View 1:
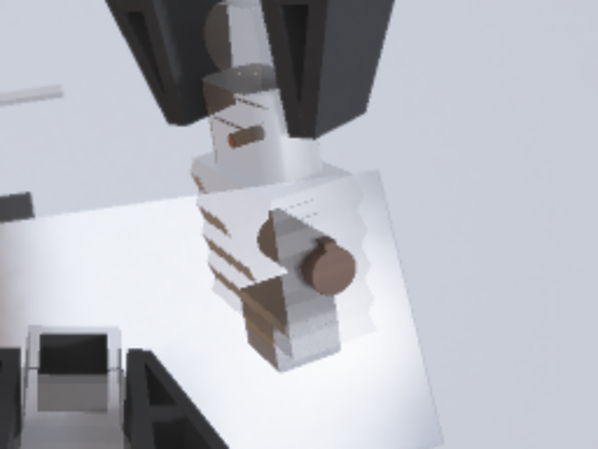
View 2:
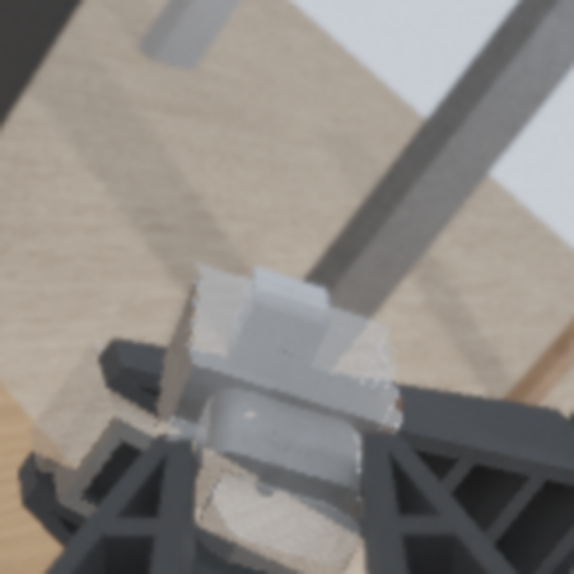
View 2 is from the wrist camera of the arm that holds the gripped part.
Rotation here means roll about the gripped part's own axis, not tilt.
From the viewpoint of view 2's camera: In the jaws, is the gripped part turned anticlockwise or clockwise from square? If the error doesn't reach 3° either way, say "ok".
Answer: Clockwise
